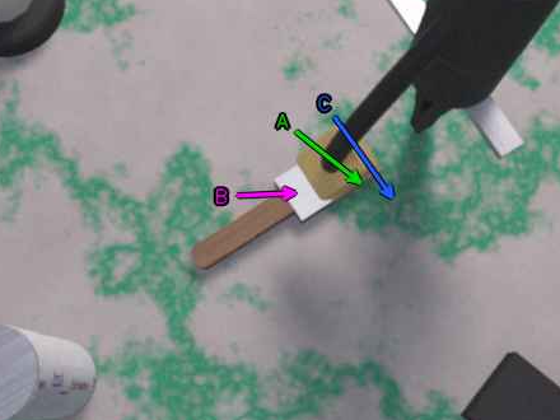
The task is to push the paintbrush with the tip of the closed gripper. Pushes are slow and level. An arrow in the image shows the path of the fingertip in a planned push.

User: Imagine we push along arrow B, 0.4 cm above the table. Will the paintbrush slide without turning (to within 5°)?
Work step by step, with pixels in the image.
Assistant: The push goes from [238, 195] to [294, 193].
In the image, it goes mostly right.
The center of mass is at [293, 198].
The push's line passes through the center of mass.
Pushing right, through the center of mass, slides it with almost no turn.
Answer: Yes
